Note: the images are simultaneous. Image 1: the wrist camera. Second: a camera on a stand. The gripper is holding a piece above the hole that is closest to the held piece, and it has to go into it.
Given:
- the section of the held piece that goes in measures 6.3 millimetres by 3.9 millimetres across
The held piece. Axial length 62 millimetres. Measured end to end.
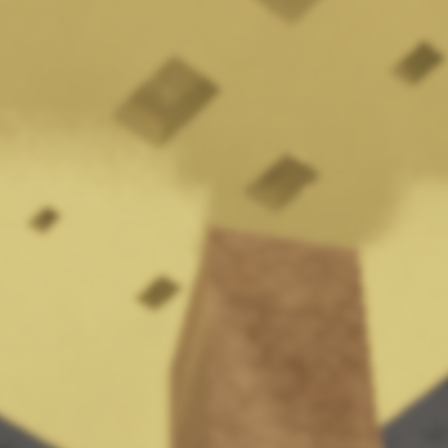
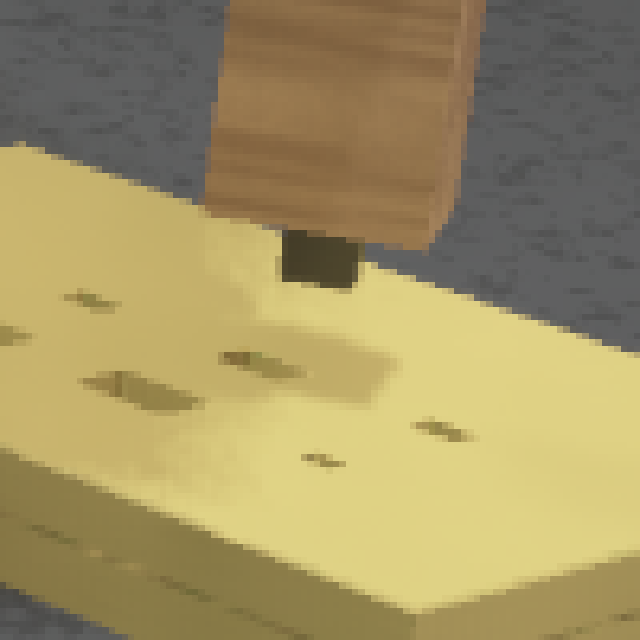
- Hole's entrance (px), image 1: [281, 184]
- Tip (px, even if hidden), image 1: [259, 268]
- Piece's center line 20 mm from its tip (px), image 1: [266, 418]
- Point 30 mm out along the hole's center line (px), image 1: [294, 400]
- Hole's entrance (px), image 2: [261, 364]
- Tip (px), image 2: [318, 279]
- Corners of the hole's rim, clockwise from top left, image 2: [212, 356], [247, 348], [310, 371], [275, 380]
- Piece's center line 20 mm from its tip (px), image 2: [351, 49]
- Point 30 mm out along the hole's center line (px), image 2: [309, 22]
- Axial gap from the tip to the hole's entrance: 8.7 mm
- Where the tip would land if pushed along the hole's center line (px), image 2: [304, 377]
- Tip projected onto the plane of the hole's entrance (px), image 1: [257, 212]
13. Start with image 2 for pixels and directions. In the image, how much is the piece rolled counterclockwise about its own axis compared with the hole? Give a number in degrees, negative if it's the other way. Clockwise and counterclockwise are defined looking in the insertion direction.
29
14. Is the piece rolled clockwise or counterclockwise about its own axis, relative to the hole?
Counterclockwise
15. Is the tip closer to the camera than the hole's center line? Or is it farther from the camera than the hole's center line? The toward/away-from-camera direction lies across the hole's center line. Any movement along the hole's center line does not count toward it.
Closer
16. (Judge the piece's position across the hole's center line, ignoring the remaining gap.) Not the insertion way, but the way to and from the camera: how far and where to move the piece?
2.1 mm farther from the camera
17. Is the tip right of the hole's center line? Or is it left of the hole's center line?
Right
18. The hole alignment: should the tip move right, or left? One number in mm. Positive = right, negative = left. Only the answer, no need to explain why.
-3.6
